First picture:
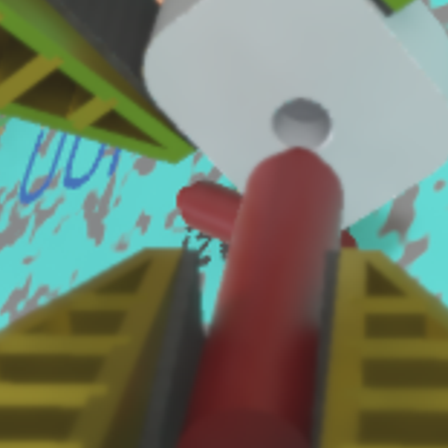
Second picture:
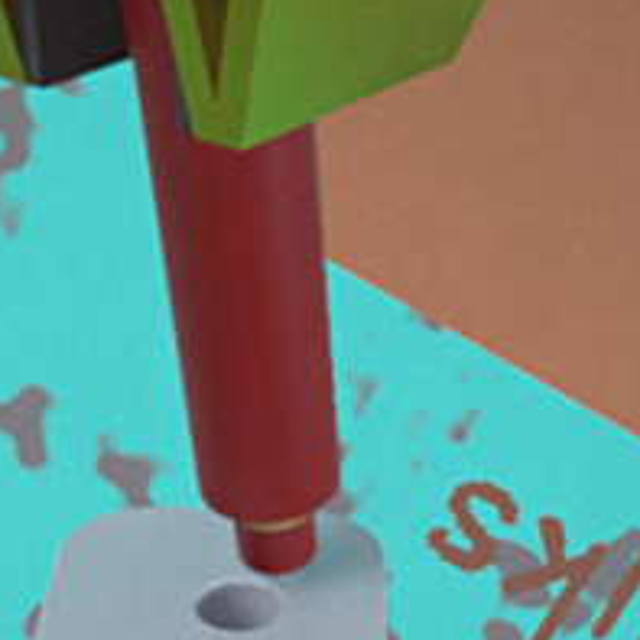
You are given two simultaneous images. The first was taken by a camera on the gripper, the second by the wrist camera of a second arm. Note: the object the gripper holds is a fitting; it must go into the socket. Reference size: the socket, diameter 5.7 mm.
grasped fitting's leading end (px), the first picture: [298, 171]
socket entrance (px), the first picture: [302, 126]
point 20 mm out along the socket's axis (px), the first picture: [289, 242]
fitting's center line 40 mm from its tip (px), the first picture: [258, 394]
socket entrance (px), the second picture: [239, 603]
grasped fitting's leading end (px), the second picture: [277, 550]
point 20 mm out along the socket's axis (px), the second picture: [231, 318]
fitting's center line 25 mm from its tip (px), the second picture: [237, 199]
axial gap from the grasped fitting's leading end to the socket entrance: 0.2 cm
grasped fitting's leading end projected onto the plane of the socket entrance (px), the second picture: [278, 581]
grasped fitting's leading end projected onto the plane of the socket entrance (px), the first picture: [300, 158]
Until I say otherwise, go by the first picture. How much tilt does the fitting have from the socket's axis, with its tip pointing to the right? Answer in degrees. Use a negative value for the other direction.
1.7
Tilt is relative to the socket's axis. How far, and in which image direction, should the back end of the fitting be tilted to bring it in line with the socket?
1.7° to the right
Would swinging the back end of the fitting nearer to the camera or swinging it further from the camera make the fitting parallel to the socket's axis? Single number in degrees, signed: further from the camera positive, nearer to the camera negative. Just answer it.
7.7
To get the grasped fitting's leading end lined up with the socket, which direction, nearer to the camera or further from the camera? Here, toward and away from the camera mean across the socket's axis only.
nearer
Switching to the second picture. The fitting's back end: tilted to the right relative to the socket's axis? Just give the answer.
no
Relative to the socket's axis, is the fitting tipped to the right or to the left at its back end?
left
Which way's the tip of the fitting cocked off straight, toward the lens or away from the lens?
Away
